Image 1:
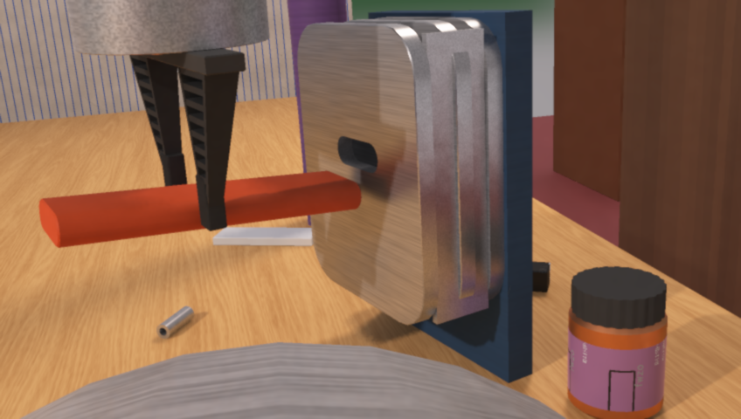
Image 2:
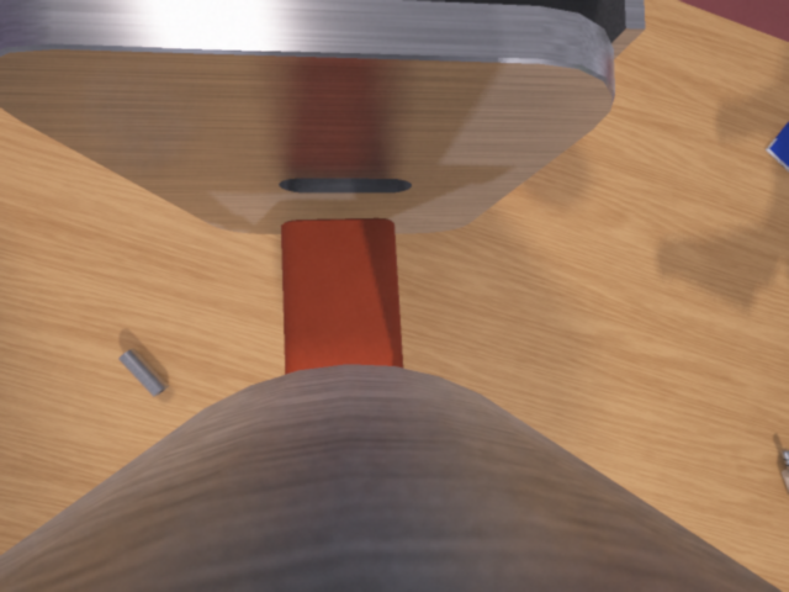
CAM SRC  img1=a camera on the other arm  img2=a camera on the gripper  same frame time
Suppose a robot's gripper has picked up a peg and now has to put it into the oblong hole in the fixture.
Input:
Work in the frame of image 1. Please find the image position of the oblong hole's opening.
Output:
(356, 154)
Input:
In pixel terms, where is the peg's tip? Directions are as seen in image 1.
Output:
(341, 189)
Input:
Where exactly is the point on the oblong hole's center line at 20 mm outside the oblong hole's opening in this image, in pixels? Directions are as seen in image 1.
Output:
(315, 161)
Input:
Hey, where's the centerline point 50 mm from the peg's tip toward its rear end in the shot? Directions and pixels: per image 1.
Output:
(235, 201)
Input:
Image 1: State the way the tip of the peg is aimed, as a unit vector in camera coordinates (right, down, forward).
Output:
[0.84, -0.11, 0.52]
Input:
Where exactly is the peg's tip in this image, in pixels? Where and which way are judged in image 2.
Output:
(338, 224)
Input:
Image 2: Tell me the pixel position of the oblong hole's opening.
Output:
(346, 186)
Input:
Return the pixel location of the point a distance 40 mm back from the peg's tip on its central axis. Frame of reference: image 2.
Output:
(344, 357)
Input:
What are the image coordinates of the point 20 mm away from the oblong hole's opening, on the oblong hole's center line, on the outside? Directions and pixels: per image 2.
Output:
(348, 261)
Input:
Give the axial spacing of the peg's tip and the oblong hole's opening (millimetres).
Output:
7 mm
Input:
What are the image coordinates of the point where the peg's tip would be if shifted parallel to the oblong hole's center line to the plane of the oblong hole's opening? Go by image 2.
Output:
(338, 201)
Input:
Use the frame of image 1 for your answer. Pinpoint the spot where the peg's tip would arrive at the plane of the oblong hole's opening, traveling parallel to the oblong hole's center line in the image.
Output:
(355, 186)
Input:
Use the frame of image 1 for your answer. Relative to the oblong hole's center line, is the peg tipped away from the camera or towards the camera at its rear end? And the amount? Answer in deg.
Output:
Towards, 2.9 degrees
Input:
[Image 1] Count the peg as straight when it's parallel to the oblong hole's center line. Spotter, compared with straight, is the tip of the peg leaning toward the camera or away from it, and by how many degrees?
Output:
Away from the camera, 2.9°
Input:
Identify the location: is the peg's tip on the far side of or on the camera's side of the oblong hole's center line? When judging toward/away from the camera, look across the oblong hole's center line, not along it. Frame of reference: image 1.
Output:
Far side
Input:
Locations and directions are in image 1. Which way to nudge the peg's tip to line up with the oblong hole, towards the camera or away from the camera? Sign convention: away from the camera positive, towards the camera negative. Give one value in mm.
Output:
-7
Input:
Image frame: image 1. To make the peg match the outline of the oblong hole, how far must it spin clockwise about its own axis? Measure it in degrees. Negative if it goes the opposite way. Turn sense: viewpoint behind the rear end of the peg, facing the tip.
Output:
-2.0
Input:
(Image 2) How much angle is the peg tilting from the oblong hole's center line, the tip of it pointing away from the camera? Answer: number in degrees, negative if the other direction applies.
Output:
5.2
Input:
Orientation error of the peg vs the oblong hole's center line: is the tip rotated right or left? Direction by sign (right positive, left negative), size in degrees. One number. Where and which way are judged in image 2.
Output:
-1.4
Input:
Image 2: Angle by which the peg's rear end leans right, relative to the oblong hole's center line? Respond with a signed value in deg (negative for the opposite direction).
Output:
1.4
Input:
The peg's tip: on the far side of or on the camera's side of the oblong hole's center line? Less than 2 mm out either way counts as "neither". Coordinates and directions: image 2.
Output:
Far side
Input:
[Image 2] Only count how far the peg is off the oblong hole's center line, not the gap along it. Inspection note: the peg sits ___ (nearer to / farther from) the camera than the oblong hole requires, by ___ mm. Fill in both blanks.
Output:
Farther from, 15 mm
